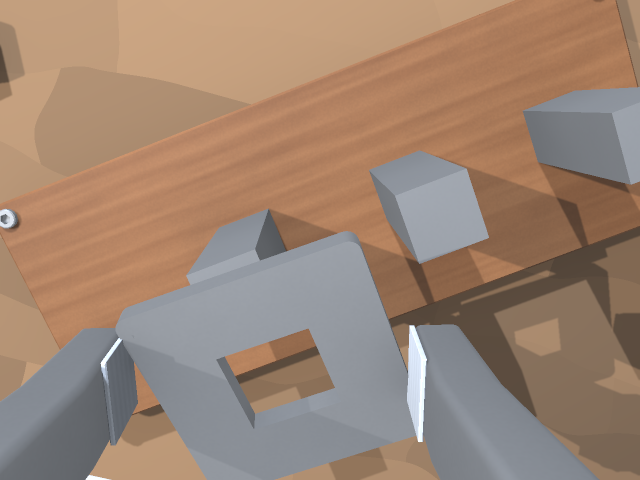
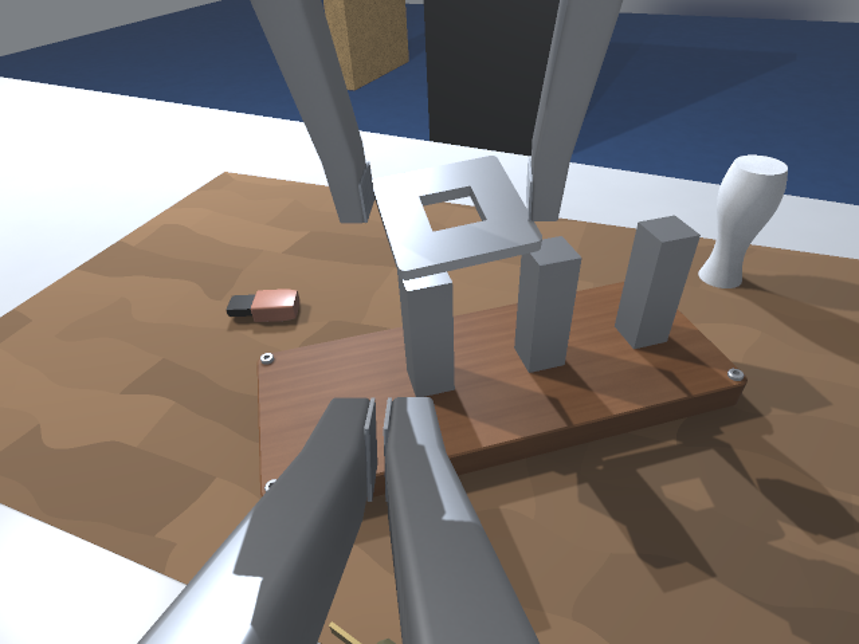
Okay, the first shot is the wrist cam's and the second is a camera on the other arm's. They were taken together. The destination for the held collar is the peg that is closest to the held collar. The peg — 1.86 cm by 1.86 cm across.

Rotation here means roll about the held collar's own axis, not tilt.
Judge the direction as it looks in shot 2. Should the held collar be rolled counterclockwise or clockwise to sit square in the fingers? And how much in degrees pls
20 degrees clockwise

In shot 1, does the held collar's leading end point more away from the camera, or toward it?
Away

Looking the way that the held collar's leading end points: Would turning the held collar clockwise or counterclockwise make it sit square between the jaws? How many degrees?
20 degrees clockwise

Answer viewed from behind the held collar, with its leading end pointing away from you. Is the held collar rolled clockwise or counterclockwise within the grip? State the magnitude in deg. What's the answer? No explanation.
20 degrees counterclockwise
